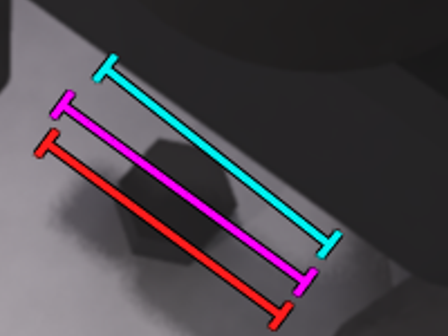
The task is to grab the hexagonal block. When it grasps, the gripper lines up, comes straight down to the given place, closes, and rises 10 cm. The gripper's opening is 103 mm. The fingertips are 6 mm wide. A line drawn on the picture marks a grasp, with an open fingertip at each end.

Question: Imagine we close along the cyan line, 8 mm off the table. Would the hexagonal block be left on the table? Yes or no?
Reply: Yes
